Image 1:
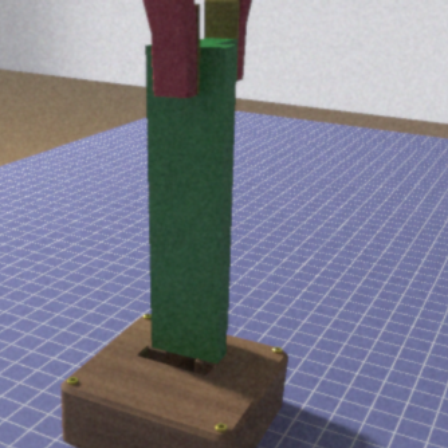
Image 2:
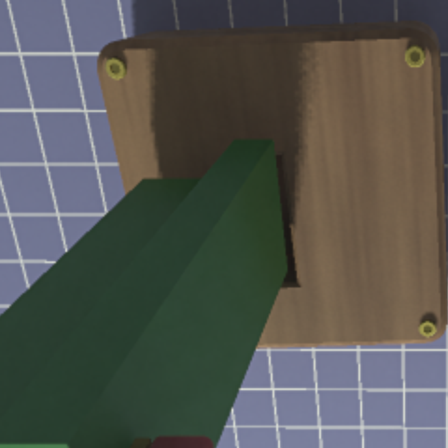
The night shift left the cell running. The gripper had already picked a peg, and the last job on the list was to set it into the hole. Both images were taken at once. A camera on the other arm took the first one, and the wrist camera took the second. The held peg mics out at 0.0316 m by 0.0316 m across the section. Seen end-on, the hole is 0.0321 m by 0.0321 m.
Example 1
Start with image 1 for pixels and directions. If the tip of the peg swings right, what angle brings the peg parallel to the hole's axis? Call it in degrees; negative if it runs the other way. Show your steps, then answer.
Tip at [199, 340]
50 mm back along its center line: [201, 233]
If it were straight, that would be at [207, 233]
The difference has a component of 6.2 px left
At about 2.43 px/mm, that's 6.2 / 2.43 = 2.6 mm
Its back end leans asin(2.6 / 50) = 3° that way, so its tip points right
So: -3

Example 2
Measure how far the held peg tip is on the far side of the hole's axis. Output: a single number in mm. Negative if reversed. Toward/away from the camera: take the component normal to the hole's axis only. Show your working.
Image 1: tip at [199, 340], hole at [186, 348]
Image 2: tip at [214, 207], hole at [225, 224]
Let g be the gap along the axis, d the offset away from image 1's camera, and s the offset to the right in image 1
s ≈ 5.5 mm
In image 1 it looks 4.2 mm out along the axis: 0.87 g + 0.49 d = 4.2
In image 2 it looks -1.6 mm out along the axis: 0.37 g + 0.86 d - 0.36 s = -1.6
Solving: g = 6.0 mm, d = -2.2 mm
So: -2.2

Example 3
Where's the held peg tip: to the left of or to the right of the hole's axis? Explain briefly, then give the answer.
Tip at [199, 340], hole at [186, 348]
Gap along the axis ≈ 6.1 mm
Pushed straight in, it lands at [198, 352]
Its miss has a component of 12.3 px right
Scale that way ≈ 2.23 px/mm
Offset = 12.3 / 2.23 = 5.5 mm
So: Right

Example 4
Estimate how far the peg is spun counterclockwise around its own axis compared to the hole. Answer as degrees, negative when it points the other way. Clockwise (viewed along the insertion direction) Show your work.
Across its tip, its midline runs from [168, 332] to [232, 347]
Matched to the hole, that would run from [167, 333] to [233, 347]
So it's rolled about 2° clockwise
So: -2

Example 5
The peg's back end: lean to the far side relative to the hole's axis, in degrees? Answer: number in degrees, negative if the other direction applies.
1
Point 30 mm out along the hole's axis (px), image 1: [190, 288]
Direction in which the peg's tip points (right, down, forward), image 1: [0.02, 0.90, 0.44]
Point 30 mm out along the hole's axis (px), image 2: [193, 264]
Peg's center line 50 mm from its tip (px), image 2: [153, 292]
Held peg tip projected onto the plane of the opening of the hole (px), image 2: [220, 200]
